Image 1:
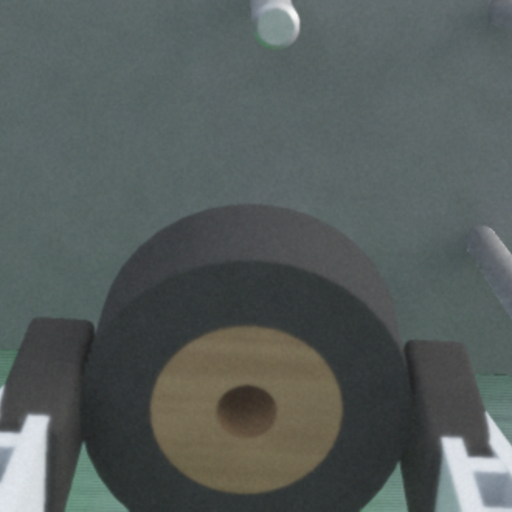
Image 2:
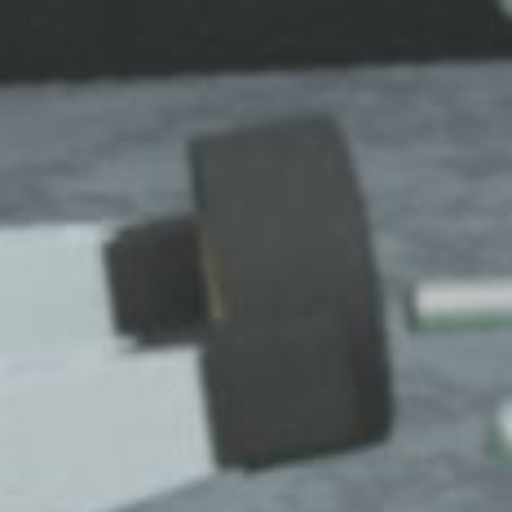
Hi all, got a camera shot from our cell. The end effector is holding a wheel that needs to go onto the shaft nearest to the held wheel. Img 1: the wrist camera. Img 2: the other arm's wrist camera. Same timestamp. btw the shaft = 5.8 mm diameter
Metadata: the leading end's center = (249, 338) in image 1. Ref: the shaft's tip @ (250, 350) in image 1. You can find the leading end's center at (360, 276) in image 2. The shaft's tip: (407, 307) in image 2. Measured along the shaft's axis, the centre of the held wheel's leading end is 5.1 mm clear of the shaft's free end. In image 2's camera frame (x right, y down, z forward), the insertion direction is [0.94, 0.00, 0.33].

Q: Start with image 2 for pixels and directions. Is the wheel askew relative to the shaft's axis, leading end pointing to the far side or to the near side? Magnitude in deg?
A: near side, 3°
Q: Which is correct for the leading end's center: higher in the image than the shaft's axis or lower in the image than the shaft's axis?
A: higher
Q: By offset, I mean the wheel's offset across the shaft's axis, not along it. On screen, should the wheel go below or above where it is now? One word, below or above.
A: below
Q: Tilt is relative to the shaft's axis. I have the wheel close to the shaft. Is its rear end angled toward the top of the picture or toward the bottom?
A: Bottom
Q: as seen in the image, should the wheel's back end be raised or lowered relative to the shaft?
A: it should be raised.
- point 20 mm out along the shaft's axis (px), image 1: (251, 422)
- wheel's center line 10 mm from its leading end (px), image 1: (247, 384)
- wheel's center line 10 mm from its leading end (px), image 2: (265, 295)
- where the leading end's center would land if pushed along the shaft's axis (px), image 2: (407, 274)
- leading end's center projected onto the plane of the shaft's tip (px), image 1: (249, 322)
